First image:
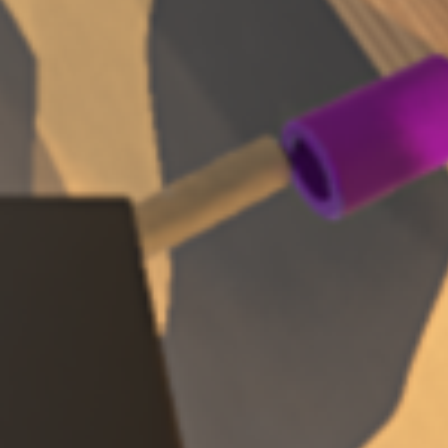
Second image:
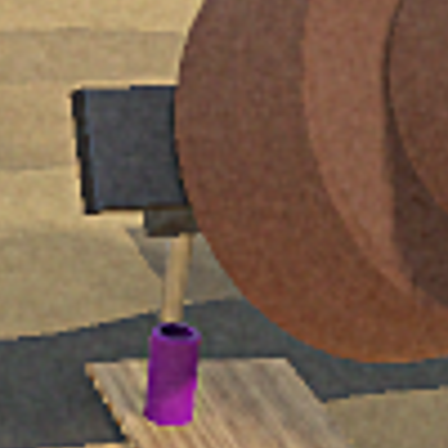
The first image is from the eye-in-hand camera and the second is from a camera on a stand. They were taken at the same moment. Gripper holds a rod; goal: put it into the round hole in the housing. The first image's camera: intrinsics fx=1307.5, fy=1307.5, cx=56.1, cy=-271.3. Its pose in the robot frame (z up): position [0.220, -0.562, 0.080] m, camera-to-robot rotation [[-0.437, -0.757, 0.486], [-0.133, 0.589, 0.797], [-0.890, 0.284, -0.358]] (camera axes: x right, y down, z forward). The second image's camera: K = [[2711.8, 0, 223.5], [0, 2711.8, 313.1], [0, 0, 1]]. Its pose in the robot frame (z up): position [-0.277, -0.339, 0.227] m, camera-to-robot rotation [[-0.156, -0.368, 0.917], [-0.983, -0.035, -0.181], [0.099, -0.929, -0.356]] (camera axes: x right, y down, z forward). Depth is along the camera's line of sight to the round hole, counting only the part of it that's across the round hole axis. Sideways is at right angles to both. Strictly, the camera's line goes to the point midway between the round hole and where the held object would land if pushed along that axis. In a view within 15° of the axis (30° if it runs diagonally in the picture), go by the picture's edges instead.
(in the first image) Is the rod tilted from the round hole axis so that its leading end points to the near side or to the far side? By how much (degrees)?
far side, 3°

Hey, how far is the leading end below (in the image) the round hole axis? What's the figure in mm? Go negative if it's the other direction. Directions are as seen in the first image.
-2.4

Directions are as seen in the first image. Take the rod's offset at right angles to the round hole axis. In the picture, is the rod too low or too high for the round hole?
It's too high in the picture.

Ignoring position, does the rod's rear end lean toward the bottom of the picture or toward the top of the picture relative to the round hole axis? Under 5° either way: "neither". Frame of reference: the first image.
neither

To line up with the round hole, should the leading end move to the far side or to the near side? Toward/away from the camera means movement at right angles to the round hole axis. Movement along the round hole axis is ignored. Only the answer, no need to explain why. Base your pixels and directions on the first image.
near side

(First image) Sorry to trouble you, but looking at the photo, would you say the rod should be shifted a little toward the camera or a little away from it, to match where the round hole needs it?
toward
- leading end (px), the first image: (282, 156)
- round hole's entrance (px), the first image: (309, 171)
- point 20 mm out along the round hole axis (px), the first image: (139, 255)
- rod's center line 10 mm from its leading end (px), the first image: (203, 198)
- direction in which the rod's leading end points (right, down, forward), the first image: [0.86, -0.28, 0.41]
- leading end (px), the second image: (169, 321)
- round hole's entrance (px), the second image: (176, 332)
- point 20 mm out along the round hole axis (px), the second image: (185, 241)
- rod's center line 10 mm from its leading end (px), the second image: (176, 277)
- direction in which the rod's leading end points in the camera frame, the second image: [-0.15, 0.91, 0.38]
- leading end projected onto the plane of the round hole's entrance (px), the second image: (168, 327)
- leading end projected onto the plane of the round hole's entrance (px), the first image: (292, 151)
